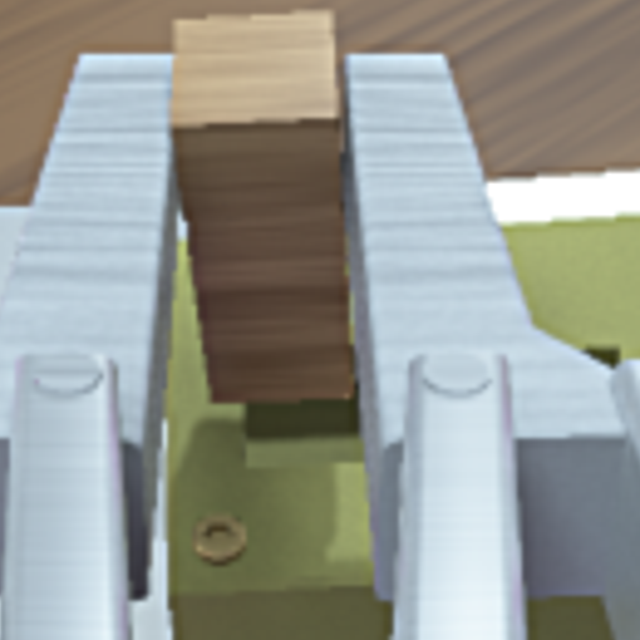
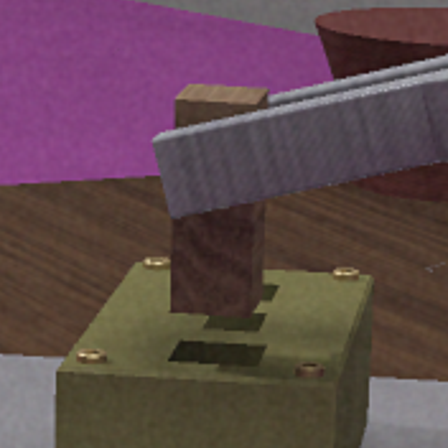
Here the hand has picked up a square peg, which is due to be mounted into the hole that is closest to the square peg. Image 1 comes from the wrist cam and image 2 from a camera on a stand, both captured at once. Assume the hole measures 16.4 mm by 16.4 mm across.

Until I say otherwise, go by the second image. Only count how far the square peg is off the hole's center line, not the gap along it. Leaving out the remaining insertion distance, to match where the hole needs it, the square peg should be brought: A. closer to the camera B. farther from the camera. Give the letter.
B
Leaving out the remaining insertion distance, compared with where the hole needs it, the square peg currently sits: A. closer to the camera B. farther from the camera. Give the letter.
A
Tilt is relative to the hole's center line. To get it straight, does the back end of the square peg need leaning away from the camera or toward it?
Away from the camera
